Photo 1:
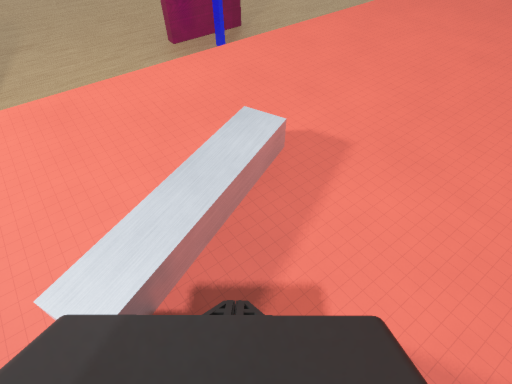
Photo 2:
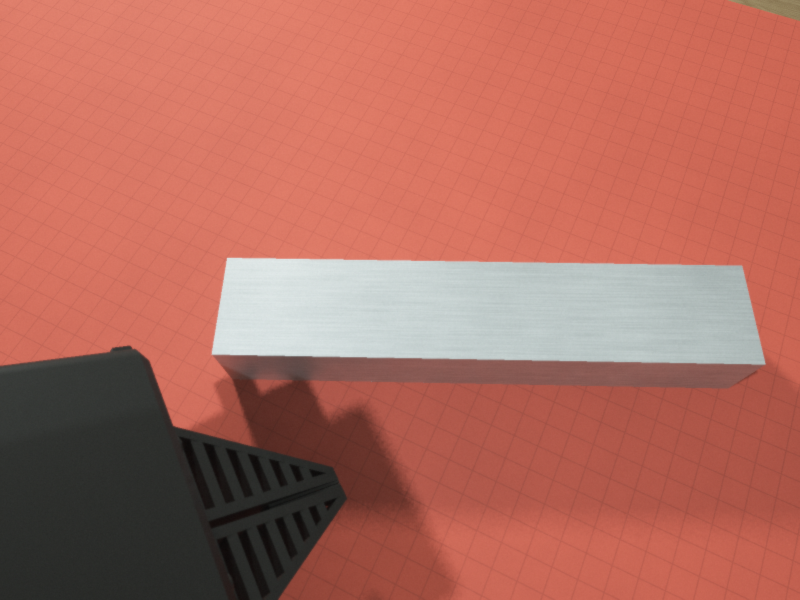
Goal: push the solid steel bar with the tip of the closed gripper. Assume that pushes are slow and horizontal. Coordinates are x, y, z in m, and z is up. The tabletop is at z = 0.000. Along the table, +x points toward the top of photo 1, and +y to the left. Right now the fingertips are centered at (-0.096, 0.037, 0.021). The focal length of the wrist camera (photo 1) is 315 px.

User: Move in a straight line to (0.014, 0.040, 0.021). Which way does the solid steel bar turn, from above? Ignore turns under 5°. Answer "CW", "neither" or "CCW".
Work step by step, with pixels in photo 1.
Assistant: The push goes from (236, 306) to (238, 150).
In photo 1, it goes mostly up.
The center of mass is at (195, 201). Projected to the push's height, it's at (194, 193).
The push's line passes right of the center of mass.
Pushing up, right of the center of mass, turns it counterclockwise.
Answer: CCW

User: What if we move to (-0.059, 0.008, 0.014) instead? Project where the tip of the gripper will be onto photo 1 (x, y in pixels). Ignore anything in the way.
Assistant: (291, 246)
